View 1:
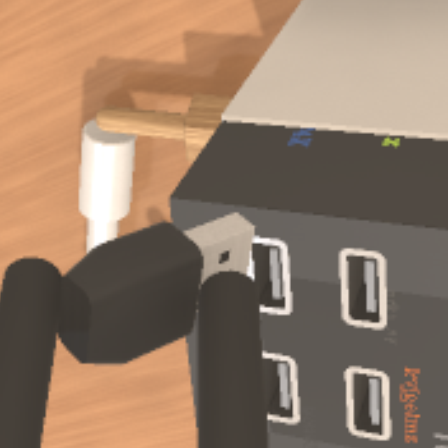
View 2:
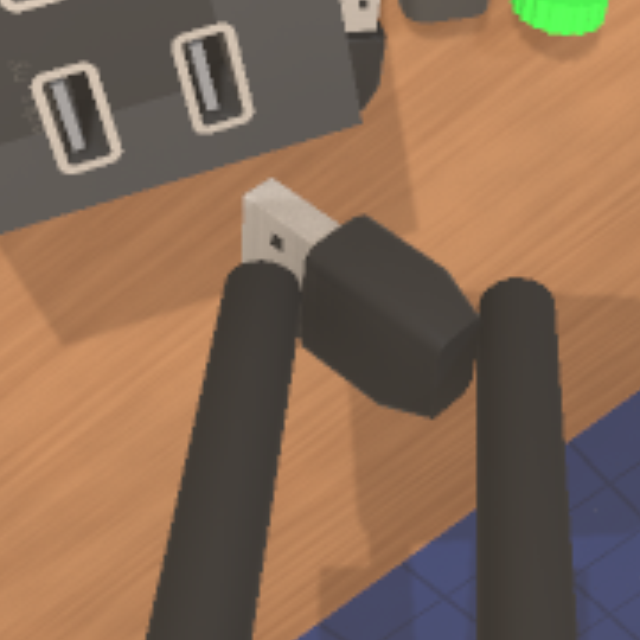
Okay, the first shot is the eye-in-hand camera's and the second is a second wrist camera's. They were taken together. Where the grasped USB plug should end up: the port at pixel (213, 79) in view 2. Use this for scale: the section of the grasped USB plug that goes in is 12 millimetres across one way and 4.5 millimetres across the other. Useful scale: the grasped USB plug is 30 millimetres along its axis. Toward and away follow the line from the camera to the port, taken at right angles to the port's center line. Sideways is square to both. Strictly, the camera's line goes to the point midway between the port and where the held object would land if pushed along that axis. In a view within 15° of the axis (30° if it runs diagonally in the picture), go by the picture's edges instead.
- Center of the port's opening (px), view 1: x=268, y=276
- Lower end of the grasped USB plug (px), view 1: x=241, y=251
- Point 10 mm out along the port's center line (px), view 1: x=249, y=313
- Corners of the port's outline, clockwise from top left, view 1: x=251, y=242, x=280, y=245, x=285, y=309, x=256, y=305
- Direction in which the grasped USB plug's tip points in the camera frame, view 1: [0.77, -0.20, 0.61]
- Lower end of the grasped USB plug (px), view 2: x=255, y=224
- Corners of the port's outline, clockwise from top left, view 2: x=180, y=42, x=224, y=30, x=244, y=114, x=203, y=127
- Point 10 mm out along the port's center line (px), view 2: x=231, y=130
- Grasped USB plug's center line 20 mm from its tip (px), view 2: x=384, y=317
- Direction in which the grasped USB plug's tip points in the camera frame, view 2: [-0.77, -0.43, 0.47]
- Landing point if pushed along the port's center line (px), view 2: x=233, y=161
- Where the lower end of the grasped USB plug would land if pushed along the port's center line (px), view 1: x=264, y=210

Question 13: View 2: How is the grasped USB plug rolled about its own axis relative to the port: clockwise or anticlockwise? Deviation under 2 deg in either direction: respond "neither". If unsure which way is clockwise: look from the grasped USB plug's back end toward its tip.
Clockwise

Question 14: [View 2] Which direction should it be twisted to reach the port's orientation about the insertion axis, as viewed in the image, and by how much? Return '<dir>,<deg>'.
counterclockwise,11.4

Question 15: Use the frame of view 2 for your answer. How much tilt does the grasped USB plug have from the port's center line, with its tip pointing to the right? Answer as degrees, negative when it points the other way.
-28.8

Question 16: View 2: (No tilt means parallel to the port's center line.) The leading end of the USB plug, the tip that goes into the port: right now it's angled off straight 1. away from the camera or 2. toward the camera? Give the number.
2

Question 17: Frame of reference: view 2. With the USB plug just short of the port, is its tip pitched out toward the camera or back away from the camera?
Out toward the camera

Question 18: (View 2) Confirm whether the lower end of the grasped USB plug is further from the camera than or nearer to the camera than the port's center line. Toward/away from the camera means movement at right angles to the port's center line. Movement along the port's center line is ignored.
Further

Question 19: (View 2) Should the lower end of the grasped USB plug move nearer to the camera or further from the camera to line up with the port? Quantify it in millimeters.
12.6 mm nearer

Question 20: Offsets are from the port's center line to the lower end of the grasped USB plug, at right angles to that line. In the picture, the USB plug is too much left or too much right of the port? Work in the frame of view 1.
Too much left

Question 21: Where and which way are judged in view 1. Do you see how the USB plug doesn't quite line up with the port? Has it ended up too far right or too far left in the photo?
It's ended up too far left.
